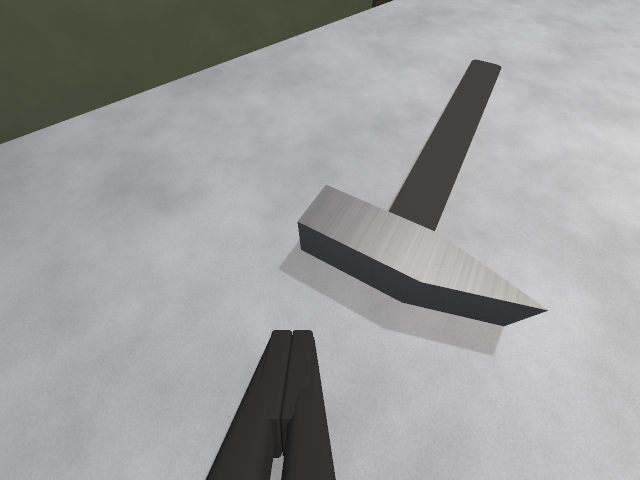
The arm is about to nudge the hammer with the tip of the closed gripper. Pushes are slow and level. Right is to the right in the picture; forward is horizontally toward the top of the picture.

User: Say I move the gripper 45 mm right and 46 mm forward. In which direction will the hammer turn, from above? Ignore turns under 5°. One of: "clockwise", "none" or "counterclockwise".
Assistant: none

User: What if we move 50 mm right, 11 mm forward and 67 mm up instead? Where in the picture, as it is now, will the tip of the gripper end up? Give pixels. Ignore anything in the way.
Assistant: (528, 231)
